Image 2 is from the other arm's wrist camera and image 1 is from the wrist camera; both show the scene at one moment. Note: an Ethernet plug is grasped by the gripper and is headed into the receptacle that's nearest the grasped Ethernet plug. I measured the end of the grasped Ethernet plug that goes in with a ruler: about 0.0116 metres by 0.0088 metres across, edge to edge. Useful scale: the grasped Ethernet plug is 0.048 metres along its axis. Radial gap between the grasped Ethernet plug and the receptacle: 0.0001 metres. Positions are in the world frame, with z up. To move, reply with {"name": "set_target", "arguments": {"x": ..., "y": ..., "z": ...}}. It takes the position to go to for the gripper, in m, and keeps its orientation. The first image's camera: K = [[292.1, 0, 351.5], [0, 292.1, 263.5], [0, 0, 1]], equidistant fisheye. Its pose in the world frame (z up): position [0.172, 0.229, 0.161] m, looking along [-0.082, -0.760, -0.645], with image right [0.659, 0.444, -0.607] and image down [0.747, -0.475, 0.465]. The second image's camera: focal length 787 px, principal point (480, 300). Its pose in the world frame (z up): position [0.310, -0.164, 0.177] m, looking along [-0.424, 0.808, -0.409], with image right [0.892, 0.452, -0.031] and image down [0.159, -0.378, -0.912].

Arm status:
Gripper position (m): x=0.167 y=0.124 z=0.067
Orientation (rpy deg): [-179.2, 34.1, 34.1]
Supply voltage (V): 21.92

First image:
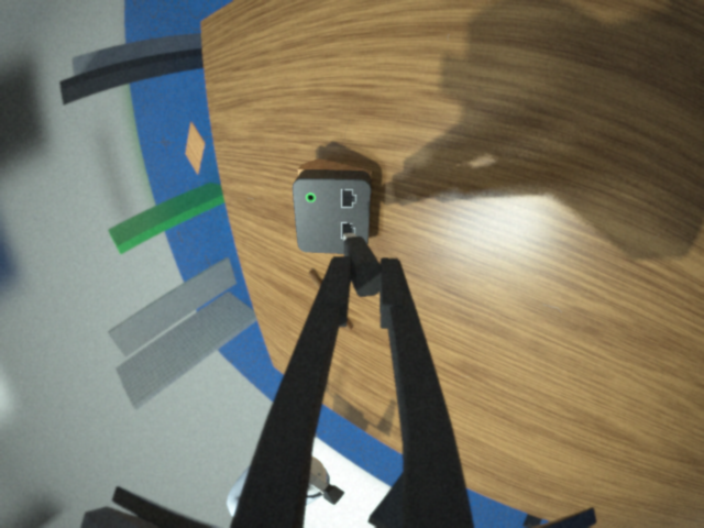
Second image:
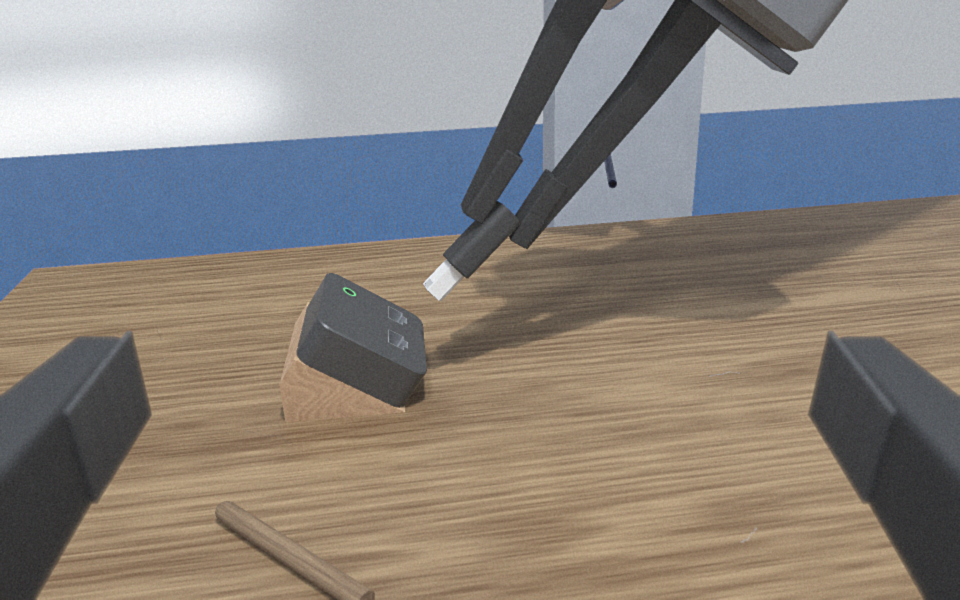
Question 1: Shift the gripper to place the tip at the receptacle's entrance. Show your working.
Now at x=0.167 y=0.124 z=0.067
Move by x=-0.010 y=-0.014 z=-0.018
x: 0.167 - 0.010 = 0.157
y: 0.124 - 0.014 = 0.110
z: 0.067 - 0.018 = 0.049
So: {"name": "set_target", "arguments": {"x": 0.157, "y": 0.110, "z": 0.049}}
